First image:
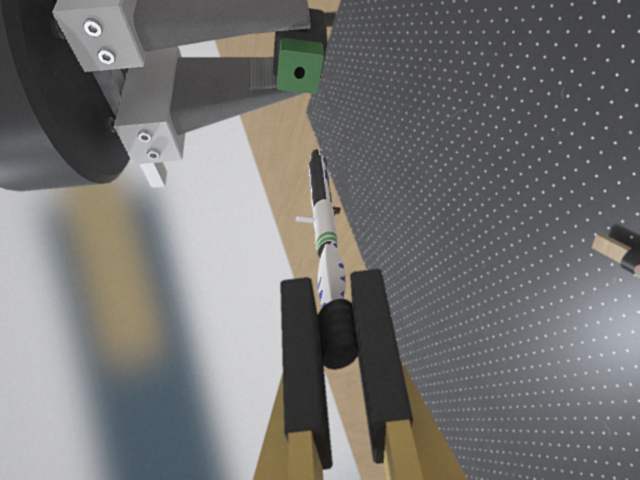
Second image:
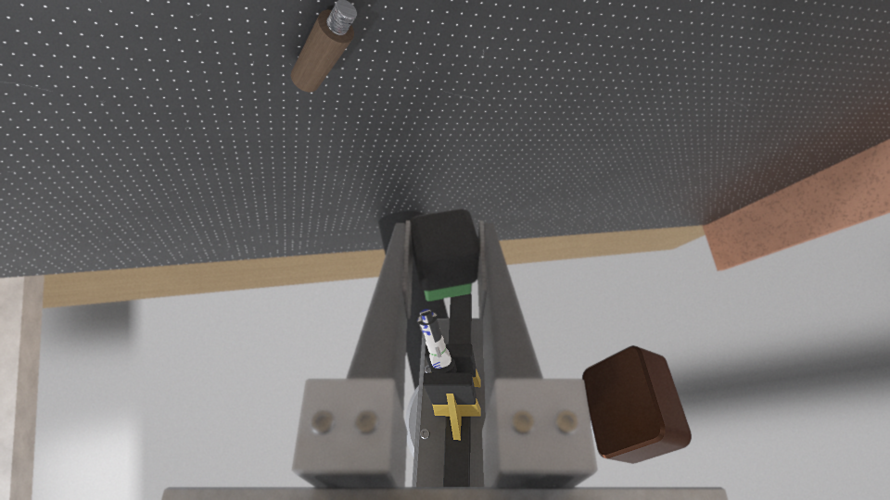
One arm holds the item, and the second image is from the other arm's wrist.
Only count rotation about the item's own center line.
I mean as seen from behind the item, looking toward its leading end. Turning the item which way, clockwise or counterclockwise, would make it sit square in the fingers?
counterclockwise
